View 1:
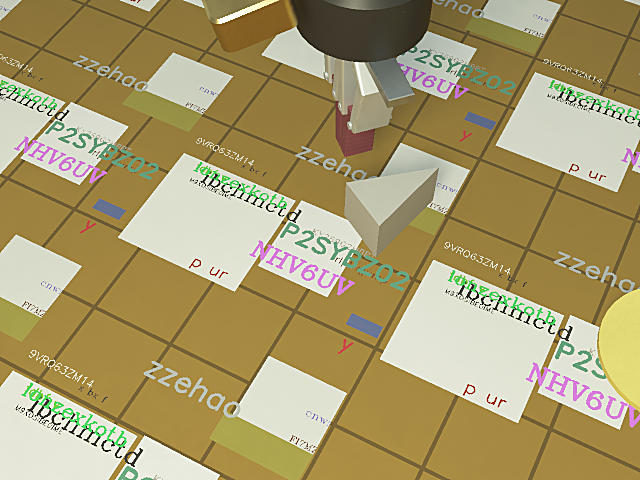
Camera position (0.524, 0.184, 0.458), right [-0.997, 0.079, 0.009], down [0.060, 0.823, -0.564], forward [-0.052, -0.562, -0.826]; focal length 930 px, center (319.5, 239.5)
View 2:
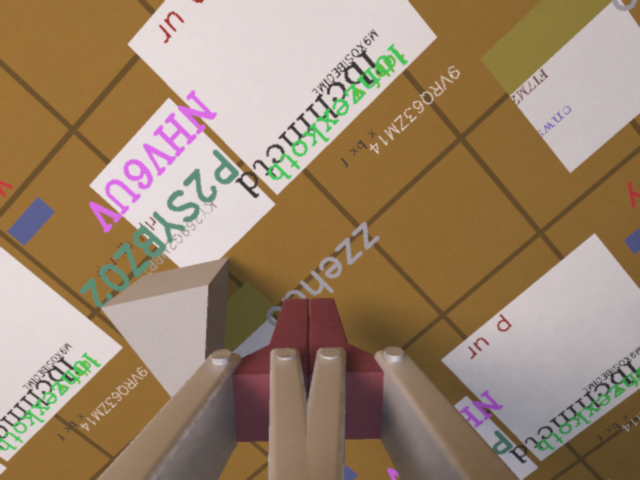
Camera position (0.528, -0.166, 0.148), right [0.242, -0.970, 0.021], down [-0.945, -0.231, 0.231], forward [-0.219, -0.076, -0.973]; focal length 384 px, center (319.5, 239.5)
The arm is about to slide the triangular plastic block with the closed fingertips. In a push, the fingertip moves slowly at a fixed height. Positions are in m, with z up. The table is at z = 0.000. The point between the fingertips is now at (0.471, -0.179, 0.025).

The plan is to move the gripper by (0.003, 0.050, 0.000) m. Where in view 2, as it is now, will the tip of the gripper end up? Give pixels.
(167, 283)

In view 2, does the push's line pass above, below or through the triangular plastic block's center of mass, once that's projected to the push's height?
Above it

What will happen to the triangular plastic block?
It slides, and turns counterclockwise by about 50° (seen from above).
